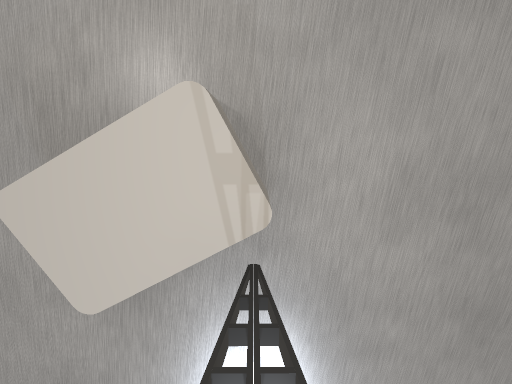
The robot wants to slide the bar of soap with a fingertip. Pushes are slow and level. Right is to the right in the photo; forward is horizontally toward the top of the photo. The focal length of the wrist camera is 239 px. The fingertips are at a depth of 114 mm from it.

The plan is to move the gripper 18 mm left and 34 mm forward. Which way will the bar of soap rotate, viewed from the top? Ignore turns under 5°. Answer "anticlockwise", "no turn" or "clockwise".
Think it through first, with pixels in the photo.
The push goes from (253, 268) to (214, 199).
In the photo, it goes mostly up.
The center of mass is at (149, 201).
The push's line passes right of the center of mass.
Pushing up, right of the center of mass, turns it counterclockwise.
Answer: anticlockwise

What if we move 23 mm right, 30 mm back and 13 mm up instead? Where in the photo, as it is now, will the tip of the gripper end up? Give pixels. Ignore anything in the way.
(304, 343)

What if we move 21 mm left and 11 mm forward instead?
(209, 246)
